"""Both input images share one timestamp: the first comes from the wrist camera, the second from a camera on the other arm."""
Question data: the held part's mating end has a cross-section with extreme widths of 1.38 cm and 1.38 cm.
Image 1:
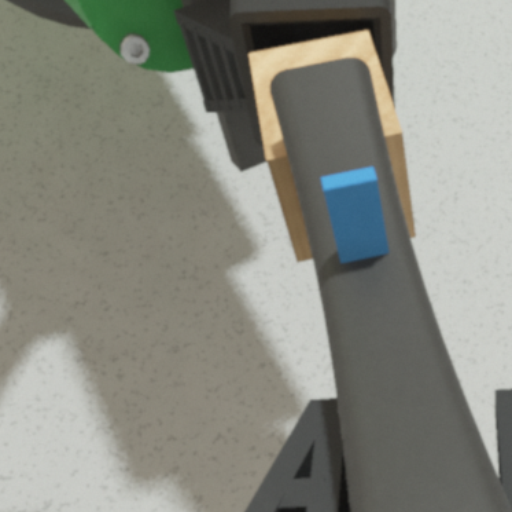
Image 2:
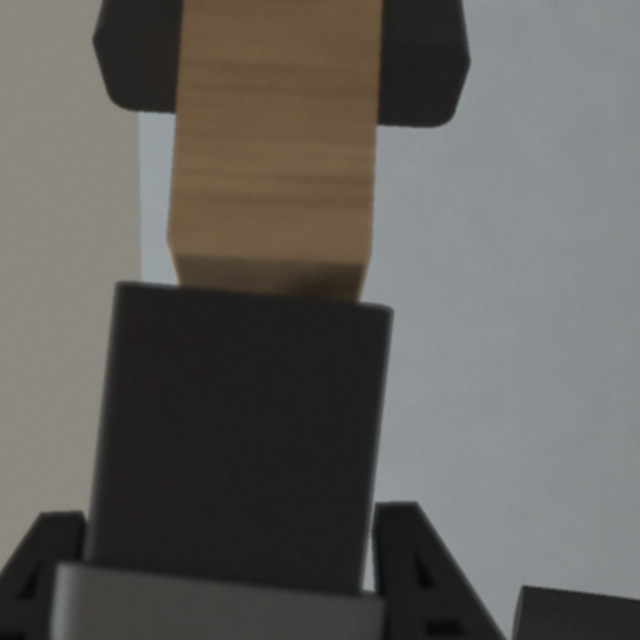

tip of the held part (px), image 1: (319, 93)
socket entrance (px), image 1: (318, 81)
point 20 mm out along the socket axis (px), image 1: (322, 195)
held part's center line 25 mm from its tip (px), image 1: (353, 227)
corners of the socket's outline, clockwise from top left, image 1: (249, 29), (373, 24), (379, 127), (269, 133)
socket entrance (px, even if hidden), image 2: (265, 329)
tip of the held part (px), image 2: (269, 299)
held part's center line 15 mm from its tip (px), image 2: (279, 113)
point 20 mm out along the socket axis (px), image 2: (295, 63)
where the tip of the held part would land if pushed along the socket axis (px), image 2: (265, 329)
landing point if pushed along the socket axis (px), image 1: (319, 81)
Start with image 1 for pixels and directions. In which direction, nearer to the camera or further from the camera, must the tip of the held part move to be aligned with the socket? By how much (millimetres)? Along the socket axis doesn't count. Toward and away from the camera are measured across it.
0 mm
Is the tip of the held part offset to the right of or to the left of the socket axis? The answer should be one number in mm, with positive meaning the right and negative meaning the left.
0
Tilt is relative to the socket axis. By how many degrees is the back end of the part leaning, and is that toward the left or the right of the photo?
7°, toward the right.
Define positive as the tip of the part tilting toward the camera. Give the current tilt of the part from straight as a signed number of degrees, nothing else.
-5
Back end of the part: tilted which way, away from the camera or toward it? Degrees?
Toward the camera, 5°
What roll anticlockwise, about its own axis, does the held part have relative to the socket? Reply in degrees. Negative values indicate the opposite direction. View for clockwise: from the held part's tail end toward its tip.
5
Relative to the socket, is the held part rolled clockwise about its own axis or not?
no
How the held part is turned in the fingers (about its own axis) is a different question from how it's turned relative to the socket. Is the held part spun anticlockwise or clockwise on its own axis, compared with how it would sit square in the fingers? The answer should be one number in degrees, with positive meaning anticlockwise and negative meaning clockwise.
1
